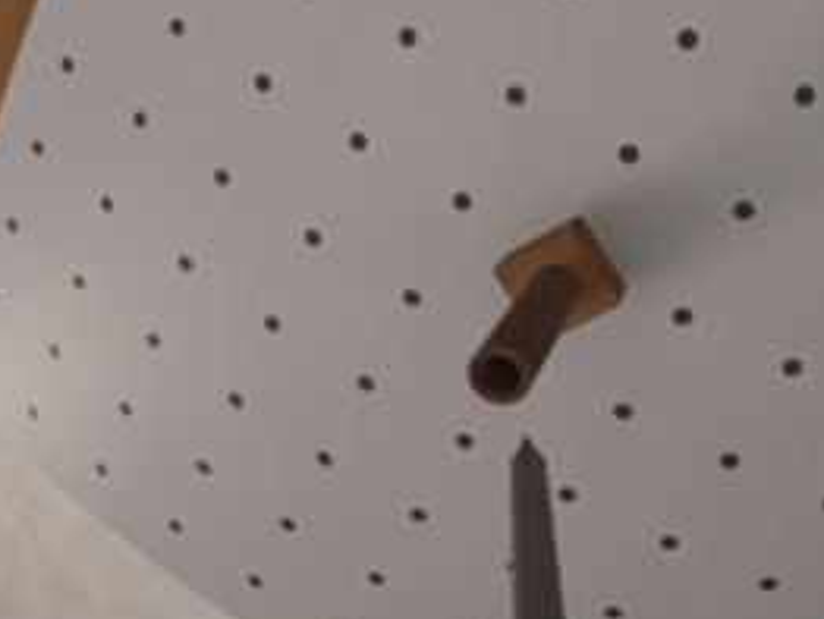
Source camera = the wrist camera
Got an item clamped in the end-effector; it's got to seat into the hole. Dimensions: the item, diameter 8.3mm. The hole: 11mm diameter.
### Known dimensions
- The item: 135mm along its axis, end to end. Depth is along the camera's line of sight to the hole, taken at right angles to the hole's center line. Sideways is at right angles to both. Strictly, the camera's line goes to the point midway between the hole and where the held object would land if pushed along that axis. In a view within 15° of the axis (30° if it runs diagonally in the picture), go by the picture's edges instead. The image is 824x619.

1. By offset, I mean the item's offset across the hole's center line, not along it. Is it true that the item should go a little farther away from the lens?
No
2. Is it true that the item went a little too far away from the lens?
Yes
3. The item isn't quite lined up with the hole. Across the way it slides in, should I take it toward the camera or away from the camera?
toward
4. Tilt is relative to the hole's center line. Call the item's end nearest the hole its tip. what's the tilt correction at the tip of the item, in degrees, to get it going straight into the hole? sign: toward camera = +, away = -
+12°
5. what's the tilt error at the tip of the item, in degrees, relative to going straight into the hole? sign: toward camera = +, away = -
-12°
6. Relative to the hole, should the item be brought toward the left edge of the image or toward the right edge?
It should be brought toward the left edge.
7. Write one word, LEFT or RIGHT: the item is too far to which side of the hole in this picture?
RIGHT
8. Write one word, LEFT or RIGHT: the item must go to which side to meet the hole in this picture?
LEFT
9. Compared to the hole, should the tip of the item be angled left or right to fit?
Right.
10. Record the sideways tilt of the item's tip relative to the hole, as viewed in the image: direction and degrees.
Left, 10°
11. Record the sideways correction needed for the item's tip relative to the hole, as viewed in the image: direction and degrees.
Right, 10°
